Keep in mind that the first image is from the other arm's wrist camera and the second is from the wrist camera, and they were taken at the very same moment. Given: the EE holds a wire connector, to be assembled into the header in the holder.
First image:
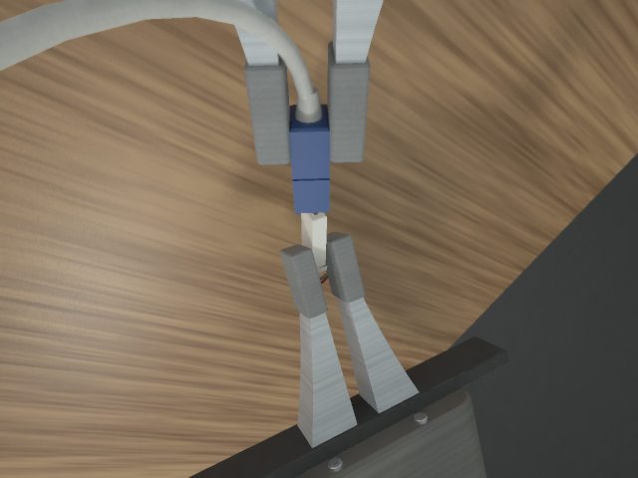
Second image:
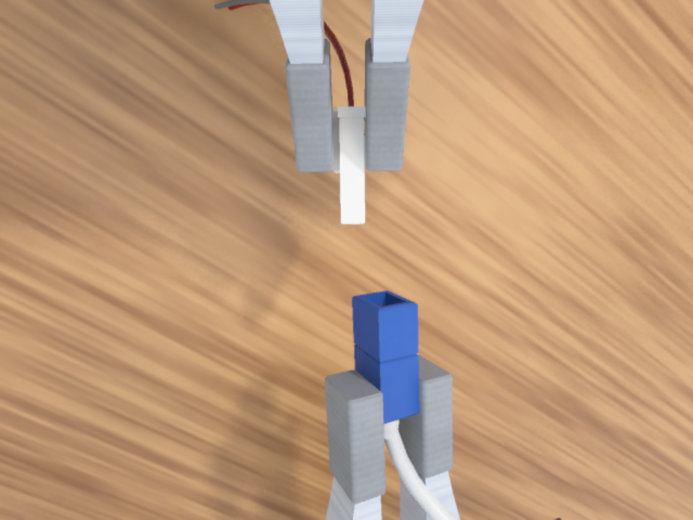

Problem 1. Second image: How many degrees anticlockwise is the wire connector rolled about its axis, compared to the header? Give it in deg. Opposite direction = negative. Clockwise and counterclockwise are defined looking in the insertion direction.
-24.8
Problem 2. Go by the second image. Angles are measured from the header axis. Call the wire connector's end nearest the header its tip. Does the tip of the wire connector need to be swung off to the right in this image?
Yes.
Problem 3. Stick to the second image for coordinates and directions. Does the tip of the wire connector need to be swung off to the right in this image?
Yes.
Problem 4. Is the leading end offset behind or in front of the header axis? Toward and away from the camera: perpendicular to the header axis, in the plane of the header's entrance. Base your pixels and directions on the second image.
behind
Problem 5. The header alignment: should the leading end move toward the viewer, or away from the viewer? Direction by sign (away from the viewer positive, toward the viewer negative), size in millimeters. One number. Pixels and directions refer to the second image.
-10.6
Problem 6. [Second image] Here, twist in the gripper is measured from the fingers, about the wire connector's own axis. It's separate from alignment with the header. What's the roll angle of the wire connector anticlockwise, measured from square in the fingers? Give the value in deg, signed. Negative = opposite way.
0.0
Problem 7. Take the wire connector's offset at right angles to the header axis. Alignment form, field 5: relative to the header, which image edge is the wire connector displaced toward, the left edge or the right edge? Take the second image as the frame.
Left edge
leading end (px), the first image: (313, 210)
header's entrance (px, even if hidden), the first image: (311, 199)
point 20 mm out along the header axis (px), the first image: (313, 251)
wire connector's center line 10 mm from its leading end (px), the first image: (313, 234)
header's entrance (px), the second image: (383, 298)
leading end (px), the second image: (352, 222)
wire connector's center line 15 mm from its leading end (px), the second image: (351, 152)
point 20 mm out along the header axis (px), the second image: (380, 199)
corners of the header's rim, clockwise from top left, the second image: (361, 296), (385, 292), (407, 301), (381, 306)
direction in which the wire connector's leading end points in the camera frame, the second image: [0.02, 0.98, 0.19]
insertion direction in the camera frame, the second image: [0.04, 0.98, 0.19]
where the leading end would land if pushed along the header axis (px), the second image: (355, 286)
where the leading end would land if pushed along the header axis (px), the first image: (312, 171)
